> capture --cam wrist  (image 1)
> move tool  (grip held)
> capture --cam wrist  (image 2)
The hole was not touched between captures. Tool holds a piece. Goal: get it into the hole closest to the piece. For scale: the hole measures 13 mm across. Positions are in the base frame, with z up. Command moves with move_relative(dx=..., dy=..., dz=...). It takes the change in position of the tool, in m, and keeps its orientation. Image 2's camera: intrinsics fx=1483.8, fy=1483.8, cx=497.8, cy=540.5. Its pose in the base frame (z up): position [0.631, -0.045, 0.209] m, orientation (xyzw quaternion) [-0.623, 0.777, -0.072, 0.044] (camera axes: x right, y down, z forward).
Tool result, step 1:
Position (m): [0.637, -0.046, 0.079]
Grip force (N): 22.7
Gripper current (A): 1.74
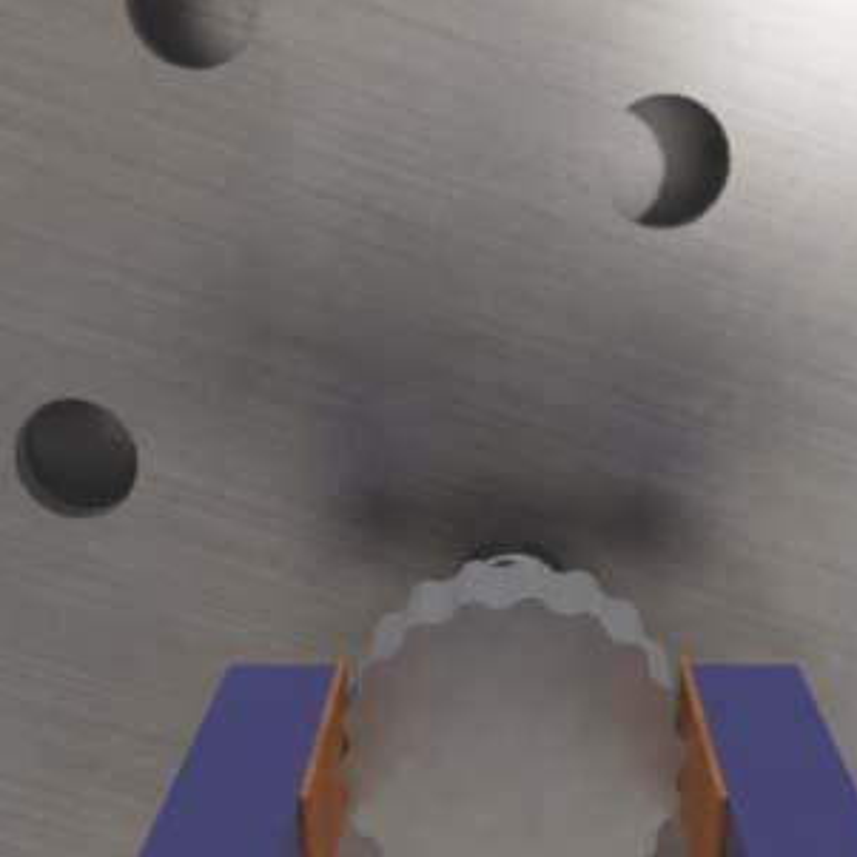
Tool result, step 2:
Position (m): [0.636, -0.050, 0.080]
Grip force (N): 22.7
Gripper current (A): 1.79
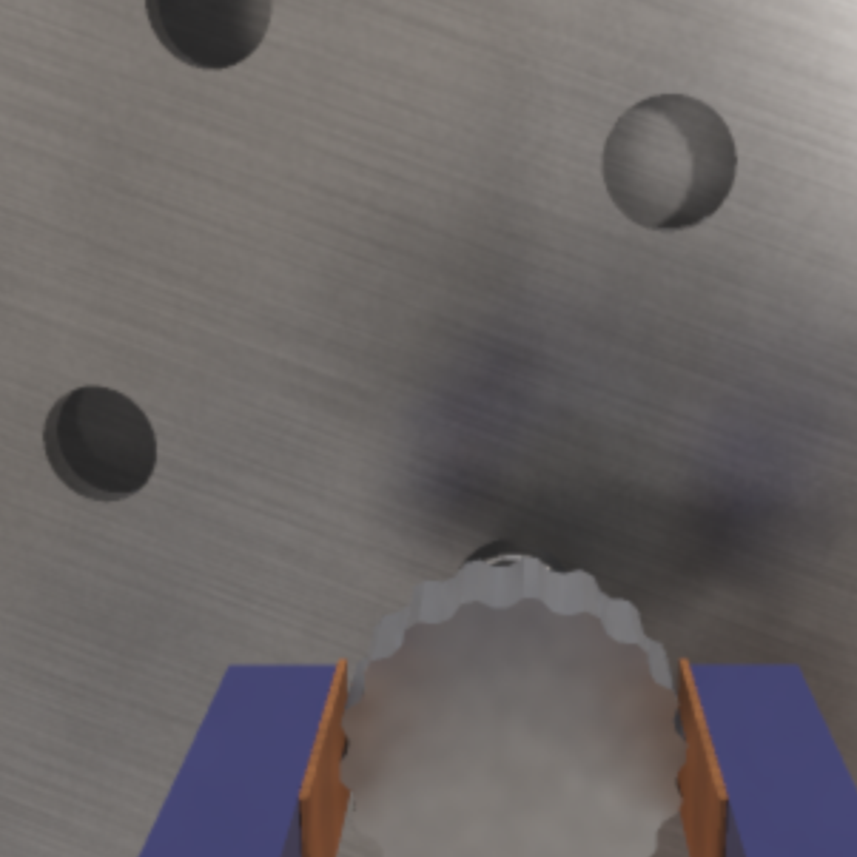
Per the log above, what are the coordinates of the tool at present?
[0.636, -0.050, 0.080]

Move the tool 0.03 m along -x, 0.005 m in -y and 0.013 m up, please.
move_relative(dx=-0.030, dy=-0.005, dz=0.013)

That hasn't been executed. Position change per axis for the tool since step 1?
[-0.001, -0.004, 0.001]

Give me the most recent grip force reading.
22.7 N
